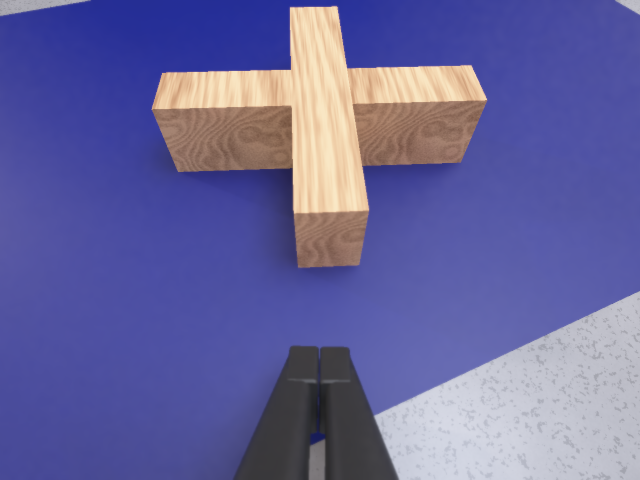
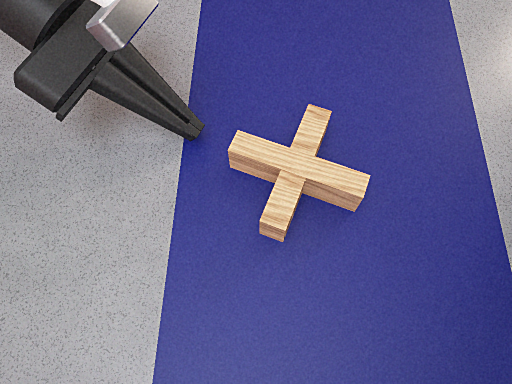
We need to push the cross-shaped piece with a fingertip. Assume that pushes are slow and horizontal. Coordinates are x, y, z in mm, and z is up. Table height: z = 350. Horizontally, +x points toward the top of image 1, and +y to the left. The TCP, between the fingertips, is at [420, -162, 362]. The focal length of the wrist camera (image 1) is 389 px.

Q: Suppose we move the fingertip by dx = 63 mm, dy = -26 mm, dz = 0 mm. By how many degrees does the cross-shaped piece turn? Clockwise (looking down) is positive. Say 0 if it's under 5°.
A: -12

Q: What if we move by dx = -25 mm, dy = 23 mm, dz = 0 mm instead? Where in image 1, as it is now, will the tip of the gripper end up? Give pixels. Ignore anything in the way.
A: [231, 470]

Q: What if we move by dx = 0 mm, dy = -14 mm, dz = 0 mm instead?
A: [367, 370]

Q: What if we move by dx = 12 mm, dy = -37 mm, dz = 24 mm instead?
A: [461, 300]
